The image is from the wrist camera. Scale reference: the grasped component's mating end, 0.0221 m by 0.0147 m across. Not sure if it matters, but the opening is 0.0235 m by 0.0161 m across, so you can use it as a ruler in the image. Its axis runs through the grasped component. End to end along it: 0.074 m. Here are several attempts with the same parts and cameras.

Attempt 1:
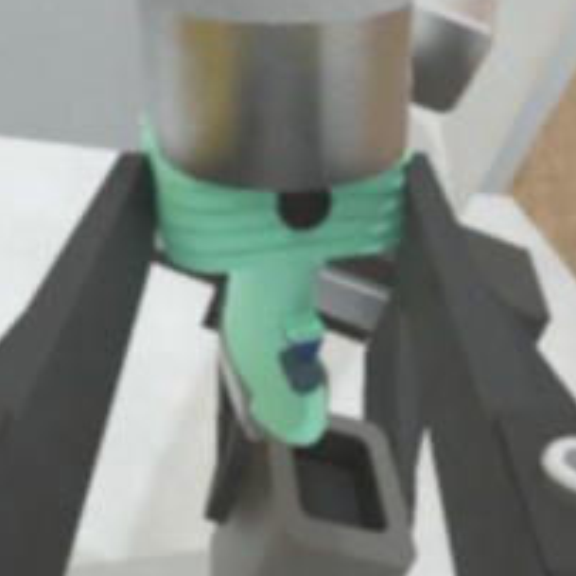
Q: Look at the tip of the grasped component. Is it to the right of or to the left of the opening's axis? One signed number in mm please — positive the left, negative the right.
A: +15.3
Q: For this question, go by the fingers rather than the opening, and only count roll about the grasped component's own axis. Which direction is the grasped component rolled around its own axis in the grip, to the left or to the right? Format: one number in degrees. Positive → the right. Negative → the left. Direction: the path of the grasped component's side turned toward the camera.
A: +16
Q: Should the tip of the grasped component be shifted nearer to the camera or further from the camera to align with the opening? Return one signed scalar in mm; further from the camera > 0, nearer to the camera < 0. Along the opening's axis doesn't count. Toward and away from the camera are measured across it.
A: +7.9
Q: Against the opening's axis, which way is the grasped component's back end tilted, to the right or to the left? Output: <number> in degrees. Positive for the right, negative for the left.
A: -20
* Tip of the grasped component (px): (271, 405)
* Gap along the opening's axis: 12.1 mm

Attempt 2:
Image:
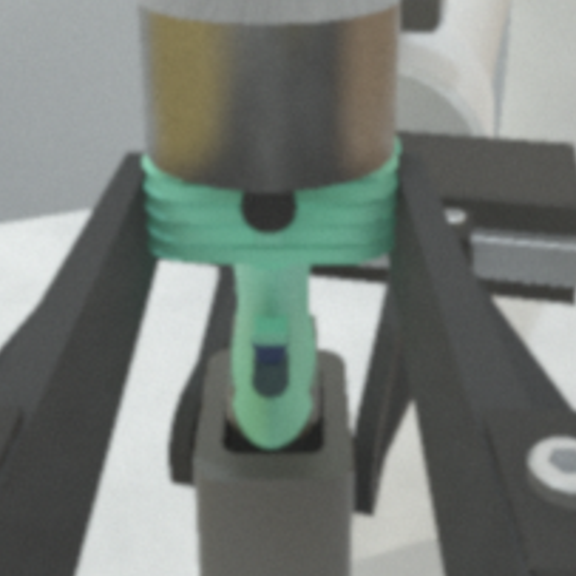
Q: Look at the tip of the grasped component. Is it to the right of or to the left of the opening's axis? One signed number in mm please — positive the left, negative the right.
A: 0.0
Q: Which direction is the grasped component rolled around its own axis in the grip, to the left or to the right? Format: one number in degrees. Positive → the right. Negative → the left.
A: 0
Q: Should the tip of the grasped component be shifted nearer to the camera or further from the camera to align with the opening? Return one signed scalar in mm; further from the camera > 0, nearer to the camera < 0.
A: 0.0
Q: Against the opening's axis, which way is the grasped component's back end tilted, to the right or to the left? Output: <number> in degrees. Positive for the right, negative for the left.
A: 0
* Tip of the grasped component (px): (274, 405)
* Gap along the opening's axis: 0.1 mm

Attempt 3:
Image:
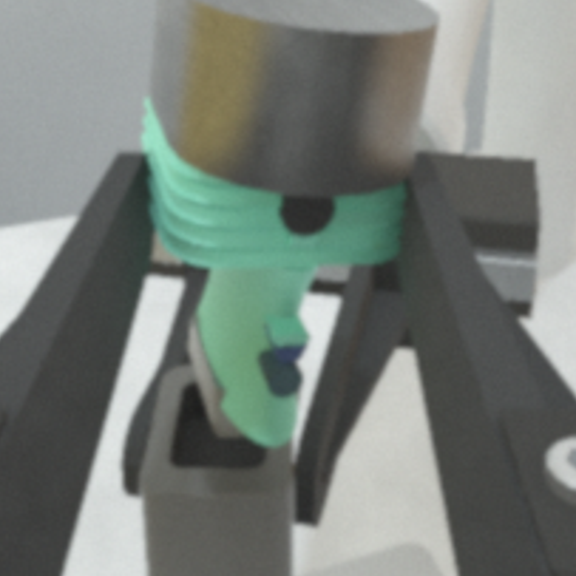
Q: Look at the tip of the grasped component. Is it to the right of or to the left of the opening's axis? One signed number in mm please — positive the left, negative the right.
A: -2.9
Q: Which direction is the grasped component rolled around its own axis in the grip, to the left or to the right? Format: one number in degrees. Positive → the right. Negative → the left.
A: +17
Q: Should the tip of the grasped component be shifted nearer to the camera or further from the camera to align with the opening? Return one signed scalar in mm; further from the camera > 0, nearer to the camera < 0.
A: +5.3
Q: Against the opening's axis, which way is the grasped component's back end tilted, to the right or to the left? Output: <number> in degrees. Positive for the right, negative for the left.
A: +7
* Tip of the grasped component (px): (237, 403)
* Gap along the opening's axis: 7.7 mm

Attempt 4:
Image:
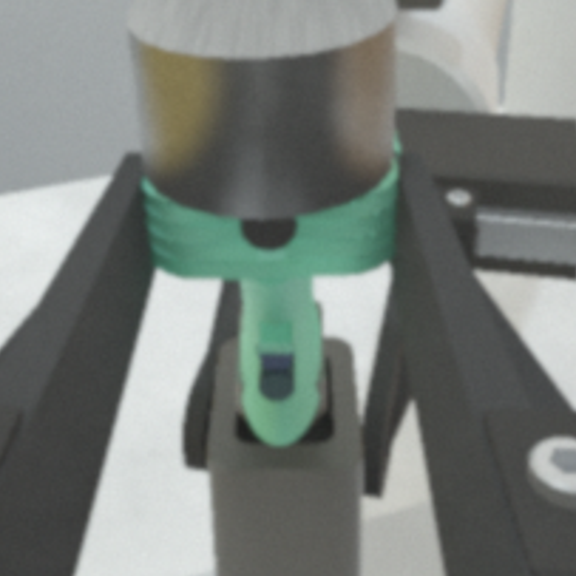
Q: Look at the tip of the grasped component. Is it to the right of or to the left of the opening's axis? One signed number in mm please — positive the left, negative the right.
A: +0.2
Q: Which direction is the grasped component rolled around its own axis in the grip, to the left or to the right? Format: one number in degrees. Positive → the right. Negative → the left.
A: 0
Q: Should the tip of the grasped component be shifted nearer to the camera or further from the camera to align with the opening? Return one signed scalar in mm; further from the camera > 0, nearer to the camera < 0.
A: -0.1
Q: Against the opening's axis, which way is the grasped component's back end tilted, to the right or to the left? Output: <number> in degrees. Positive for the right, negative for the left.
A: -1
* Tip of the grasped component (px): (283, 391)
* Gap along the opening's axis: 0.7 mm

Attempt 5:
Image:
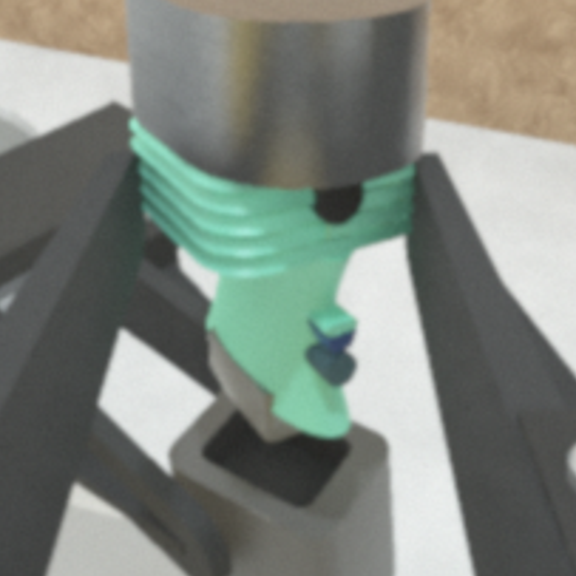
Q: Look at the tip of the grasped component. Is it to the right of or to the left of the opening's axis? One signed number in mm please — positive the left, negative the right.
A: -0.7
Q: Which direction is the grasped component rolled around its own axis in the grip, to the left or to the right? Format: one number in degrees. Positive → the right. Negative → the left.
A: +30
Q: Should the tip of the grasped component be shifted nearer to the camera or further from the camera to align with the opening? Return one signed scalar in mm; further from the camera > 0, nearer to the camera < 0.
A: +1.8
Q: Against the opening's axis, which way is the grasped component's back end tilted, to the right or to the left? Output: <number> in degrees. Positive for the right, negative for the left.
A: +6
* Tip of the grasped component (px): (273, 405)
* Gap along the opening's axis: 12.7 mm

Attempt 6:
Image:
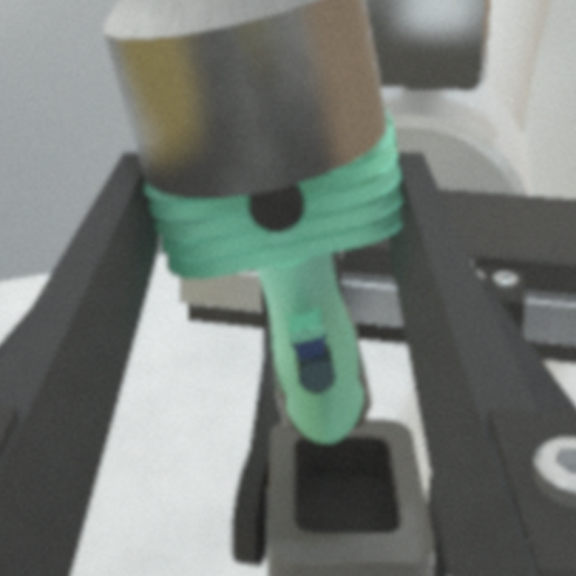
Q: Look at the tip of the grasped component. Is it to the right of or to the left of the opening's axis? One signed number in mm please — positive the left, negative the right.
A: +3.0
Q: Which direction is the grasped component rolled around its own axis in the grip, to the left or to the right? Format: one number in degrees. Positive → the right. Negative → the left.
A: +4
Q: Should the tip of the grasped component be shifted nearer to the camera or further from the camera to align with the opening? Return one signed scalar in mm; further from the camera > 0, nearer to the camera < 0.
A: -7.8
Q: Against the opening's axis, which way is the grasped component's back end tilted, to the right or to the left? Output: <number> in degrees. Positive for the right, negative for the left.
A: -12
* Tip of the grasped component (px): (327, 401)
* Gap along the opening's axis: 9.7 mm

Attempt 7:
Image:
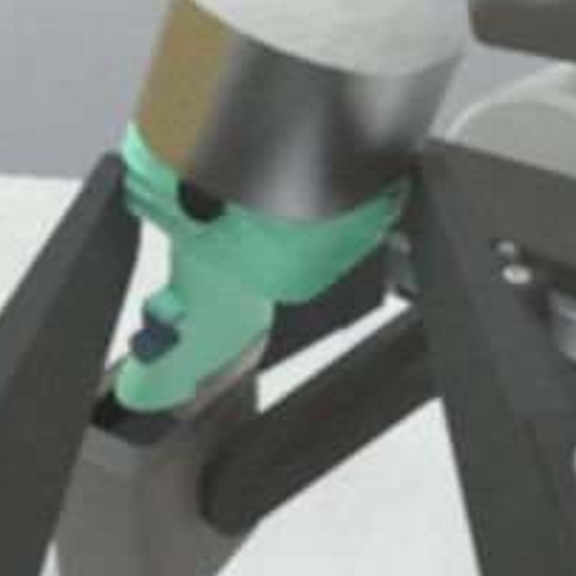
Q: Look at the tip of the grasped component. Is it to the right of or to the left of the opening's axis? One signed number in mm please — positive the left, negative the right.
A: -5.9
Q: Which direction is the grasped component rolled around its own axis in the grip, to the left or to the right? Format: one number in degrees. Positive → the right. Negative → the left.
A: -31
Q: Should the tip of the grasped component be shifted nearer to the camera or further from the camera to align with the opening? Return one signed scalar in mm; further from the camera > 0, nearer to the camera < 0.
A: +2.2
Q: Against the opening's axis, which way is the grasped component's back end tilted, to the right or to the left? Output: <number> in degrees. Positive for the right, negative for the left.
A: +18
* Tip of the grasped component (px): (187, 381)
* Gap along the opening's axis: 3.9 mm

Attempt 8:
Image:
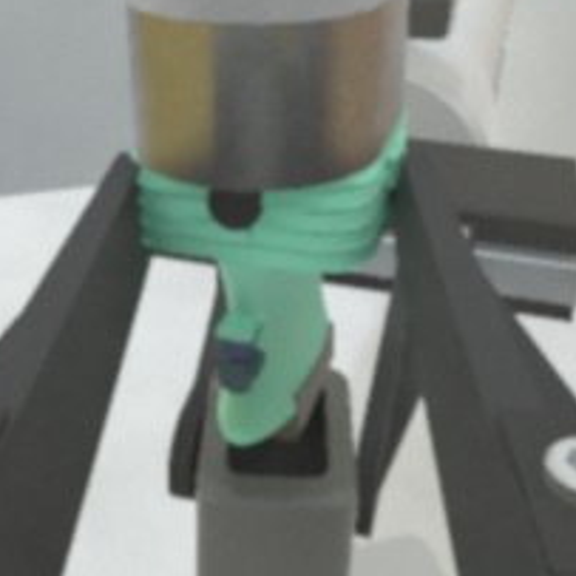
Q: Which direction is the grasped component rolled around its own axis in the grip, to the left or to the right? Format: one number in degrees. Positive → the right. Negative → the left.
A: -16
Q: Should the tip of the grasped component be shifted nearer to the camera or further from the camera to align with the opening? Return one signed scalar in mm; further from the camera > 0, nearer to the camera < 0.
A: -1.9
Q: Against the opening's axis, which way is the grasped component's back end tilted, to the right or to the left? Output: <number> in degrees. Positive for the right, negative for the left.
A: -3
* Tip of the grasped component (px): (279, 405)
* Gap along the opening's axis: 2.7 mm
